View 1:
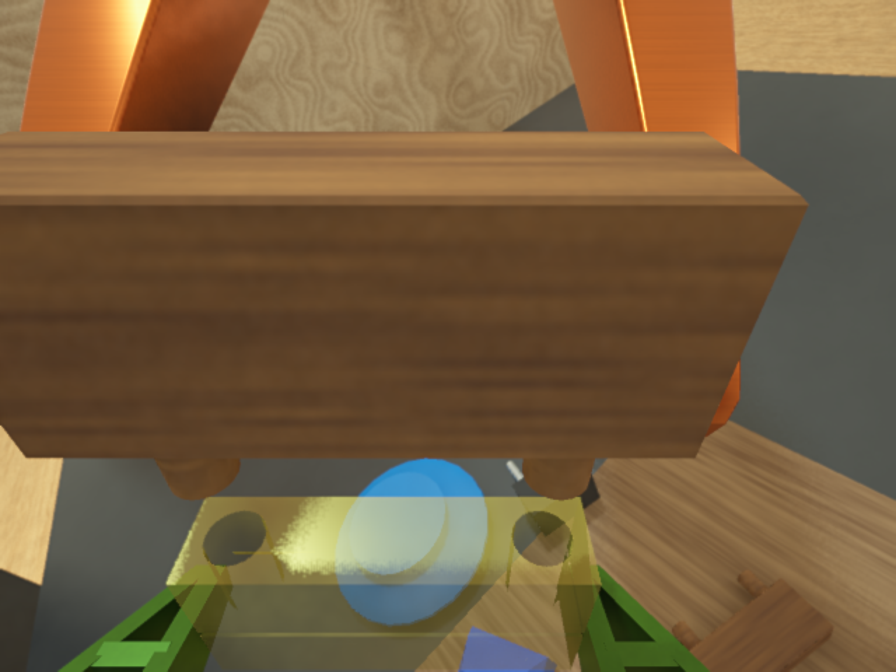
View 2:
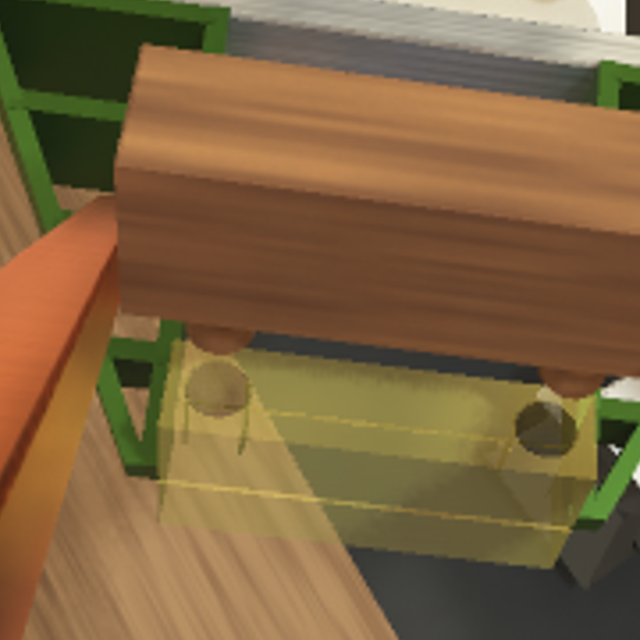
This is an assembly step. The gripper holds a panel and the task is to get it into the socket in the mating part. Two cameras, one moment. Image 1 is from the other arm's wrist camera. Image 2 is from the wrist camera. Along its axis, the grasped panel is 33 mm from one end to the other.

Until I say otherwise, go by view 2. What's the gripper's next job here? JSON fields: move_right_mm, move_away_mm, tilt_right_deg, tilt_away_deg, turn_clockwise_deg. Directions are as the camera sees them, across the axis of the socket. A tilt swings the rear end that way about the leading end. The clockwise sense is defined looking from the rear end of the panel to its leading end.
{"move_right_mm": 0.0, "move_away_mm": 0.0, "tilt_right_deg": 0, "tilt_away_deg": 0, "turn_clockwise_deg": 0}
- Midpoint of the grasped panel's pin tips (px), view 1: [380, 475]
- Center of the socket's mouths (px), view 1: [388, 537]
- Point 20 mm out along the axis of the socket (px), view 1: [373, 417]
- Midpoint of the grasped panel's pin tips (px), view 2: [396, 352]
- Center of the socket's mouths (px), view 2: [383, 409]
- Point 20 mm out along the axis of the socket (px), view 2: [407, 304]
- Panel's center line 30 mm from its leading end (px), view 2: [441, 162]
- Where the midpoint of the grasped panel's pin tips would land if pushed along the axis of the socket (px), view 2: [383, 409]
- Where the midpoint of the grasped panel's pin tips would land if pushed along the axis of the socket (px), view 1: [388, 537]
